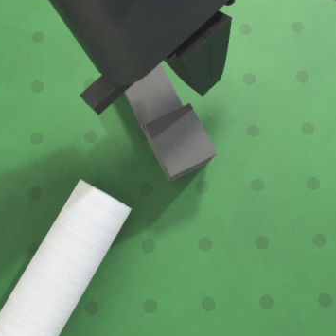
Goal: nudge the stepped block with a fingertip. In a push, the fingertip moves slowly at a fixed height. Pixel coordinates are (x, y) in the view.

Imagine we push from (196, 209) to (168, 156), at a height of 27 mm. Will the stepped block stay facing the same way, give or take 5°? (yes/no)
no

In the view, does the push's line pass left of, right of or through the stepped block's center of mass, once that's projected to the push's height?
Left of it

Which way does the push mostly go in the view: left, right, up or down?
up
